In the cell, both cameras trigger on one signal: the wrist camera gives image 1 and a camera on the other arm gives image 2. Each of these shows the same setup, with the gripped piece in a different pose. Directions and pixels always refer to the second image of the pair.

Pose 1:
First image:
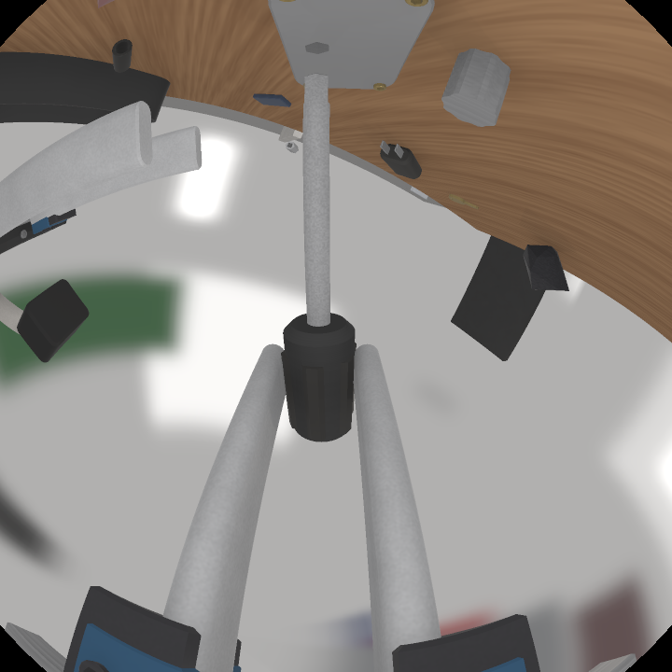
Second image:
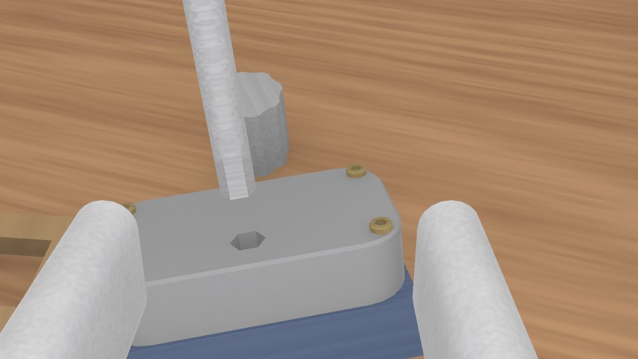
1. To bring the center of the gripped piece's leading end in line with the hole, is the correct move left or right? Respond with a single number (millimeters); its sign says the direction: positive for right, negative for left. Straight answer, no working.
0
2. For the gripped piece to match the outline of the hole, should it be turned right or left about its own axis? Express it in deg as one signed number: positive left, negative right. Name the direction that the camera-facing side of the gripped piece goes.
0.0
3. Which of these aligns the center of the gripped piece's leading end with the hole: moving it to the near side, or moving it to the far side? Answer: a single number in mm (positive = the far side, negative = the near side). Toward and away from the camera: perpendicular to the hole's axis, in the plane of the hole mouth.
0
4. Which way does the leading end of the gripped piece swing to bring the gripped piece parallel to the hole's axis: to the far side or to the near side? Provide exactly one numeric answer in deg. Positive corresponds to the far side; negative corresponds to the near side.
0.0
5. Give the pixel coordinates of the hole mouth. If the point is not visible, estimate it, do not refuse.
[247, 240]
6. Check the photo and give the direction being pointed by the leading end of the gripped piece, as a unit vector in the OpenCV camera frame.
[0.11, 0.88, 0.46]

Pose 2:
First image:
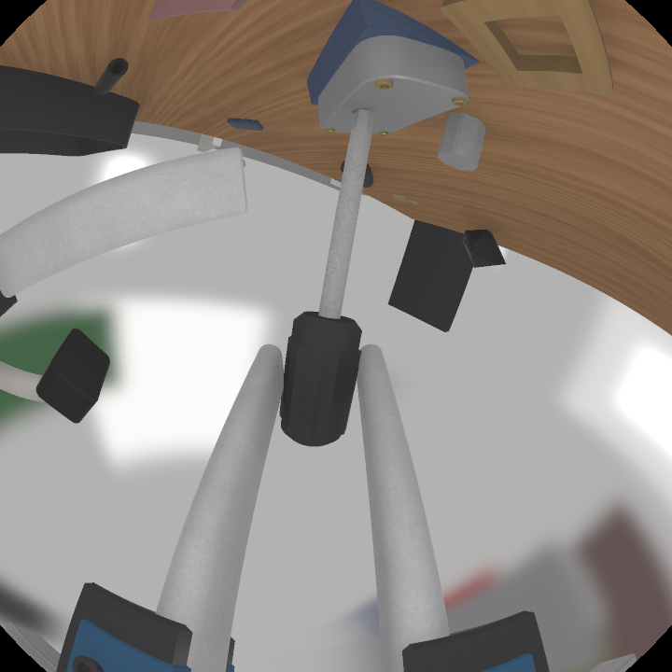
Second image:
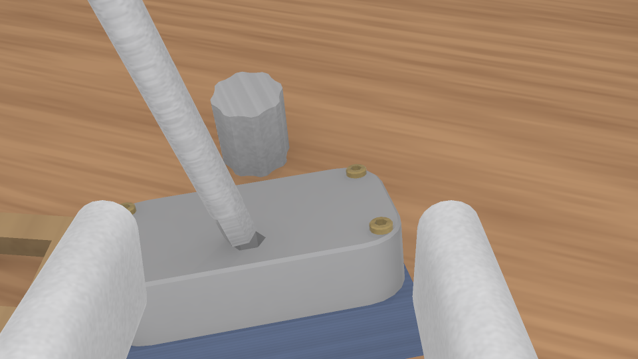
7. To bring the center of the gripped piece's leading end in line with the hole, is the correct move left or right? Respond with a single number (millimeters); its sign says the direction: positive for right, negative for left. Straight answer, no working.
1
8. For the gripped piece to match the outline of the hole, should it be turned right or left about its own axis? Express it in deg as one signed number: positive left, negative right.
-5.6
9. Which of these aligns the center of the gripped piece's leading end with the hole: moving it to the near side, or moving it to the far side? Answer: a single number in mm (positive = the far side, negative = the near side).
-1
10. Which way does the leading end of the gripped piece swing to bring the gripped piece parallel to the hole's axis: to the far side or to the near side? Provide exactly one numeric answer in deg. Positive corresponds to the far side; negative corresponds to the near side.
-16.8
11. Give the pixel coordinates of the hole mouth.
[247, 240]
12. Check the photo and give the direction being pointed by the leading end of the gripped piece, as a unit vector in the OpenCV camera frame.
[0.25, 0.67, 0.70]
